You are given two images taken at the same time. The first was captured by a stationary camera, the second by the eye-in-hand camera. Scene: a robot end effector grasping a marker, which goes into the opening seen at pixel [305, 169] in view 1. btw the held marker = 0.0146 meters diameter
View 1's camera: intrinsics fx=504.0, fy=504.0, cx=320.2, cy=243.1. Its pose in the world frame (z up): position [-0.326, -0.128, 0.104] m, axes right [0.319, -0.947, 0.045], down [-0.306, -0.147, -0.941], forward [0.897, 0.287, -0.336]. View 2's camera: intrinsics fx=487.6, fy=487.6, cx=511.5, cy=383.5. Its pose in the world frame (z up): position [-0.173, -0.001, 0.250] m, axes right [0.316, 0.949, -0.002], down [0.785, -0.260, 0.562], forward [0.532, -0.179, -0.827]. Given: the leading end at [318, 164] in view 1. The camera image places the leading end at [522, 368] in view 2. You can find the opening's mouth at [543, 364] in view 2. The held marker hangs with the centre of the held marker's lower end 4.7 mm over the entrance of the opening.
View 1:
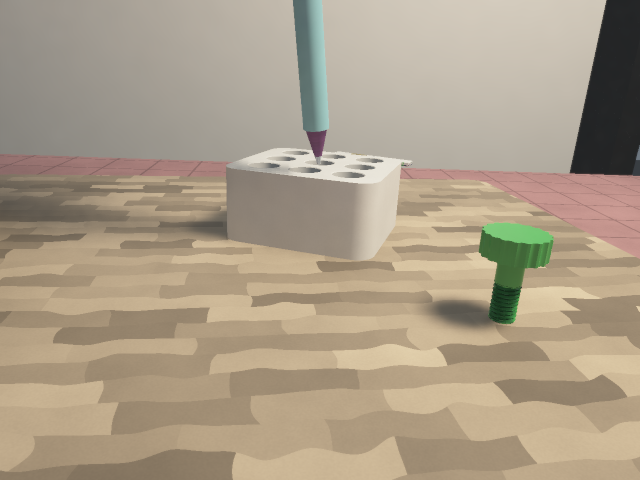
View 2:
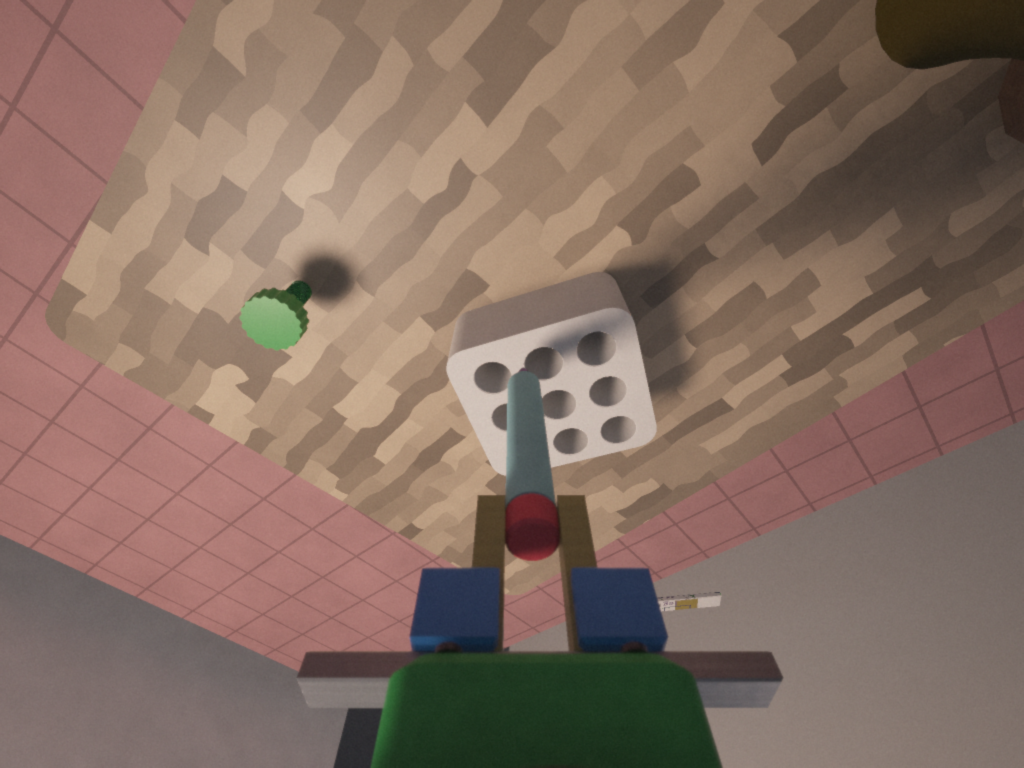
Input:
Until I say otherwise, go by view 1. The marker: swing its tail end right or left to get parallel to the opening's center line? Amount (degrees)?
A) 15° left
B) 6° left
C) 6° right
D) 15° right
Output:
C
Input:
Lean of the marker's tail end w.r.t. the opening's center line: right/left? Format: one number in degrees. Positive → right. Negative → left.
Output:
-6
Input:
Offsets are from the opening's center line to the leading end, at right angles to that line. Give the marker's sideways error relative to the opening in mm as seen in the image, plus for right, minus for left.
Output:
+7.9 mm
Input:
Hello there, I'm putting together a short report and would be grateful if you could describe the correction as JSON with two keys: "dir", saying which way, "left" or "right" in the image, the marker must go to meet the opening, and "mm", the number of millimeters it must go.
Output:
{"dir": "left", "mm": 7.9}
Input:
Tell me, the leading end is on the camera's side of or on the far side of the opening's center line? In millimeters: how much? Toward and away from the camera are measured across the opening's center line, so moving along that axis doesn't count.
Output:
camera's side, 6.8 mm
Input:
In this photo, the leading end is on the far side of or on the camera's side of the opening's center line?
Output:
camera's side
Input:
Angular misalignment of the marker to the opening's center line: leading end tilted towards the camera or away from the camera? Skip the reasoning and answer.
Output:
away
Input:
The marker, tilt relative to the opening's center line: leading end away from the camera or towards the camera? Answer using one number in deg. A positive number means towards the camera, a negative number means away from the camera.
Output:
-8
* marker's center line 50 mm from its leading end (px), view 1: [312, 74]
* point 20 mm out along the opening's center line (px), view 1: [306, 135]
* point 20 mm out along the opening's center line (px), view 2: [546, 387]
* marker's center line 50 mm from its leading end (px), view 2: [525, 416]
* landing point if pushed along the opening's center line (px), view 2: [522, 363]
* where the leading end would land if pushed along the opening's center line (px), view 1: [318, 172]
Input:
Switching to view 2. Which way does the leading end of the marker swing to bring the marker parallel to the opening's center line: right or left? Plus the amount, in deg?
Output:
right, 1°
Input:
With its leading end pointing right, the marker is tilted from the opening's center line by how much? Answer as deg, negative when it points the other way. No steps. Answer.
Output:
-1
